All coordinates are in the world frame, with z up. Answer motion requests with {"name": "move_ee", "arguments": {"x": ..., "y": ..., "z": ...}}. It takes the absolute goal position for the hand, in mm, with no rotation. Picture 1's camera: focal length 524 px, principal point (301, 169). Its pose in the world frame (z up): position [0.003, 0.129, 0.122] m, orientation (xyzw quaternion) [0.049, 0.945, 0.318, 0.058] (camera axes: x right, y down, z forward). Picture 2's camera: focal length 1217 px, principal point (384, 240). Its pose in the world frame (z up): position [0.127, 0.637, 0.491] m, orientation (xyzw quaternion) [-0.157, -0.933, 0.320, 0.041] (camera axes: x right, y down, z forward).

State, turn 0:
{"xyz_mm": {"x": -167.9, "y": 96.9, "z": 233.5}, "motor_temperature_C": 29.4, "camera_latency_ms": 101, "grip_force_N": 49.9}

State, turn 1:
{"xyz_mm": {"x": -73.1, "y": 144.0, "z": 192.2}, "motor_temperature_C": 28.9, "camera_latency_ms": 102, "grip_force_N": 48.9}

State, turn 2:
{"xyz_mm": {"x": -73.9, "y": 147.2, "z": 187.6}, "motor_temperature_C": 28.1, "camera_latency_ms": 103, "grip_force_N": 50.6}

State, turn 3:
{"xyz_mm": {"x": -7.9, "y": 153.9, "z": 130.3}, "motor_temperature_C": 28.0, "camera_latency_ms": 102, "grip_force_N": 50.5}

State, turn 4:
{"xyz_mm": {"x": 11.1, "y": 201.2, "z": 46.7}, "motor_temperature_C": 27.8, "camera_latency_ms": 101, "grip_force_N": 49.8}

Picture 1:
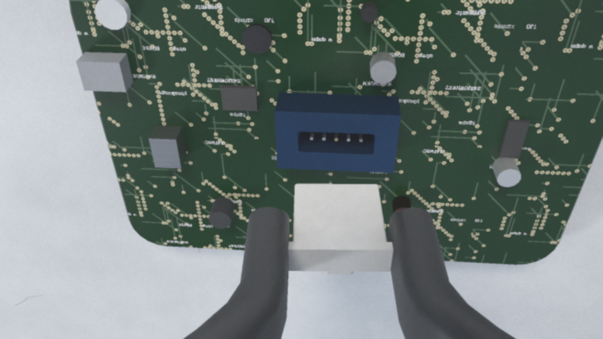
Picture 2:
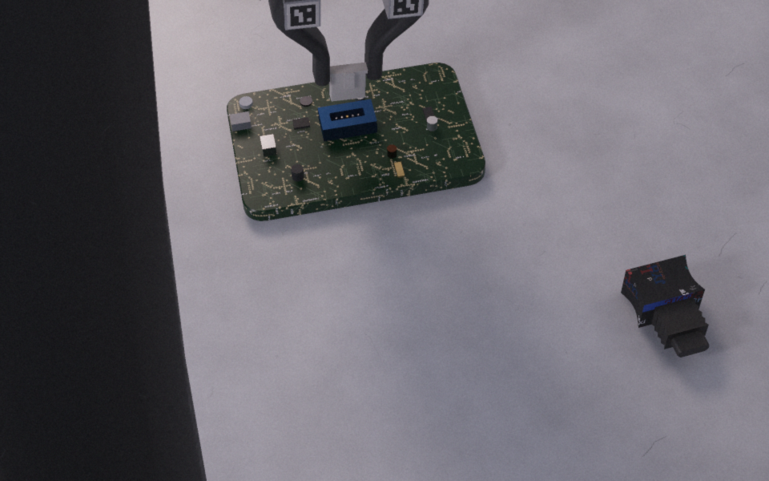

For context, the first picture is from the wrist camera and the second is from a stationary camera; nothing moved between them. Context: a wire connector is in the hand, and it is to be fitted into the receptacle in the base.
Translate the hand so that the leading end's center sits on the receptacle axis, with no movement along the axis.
{"name": "move_ee", "arguments": {"x": 11.3, "y": 198.9, "z": 46.7}}
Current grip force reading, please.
49.8 N
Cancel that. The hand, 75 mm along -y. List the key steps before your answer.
Now at {"x": 11.1, "y": 201.2, "z": 46.7}
Move by {"x": 0.0, "y": -75.0, "z": 0.0}
x: 11.1 + 0.0 = 11.1
y: 201.2 - 75.0 = 126.2
z: 46.7 + 0.0 = 46.7
Answer: {"name": "move_ee", "arguments": {"x": 11.1, "y": 126.2, "z": 46.7}}
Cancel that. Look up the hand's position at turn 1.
{"x": -73.1, "y": 144.0, "z": 192.2}
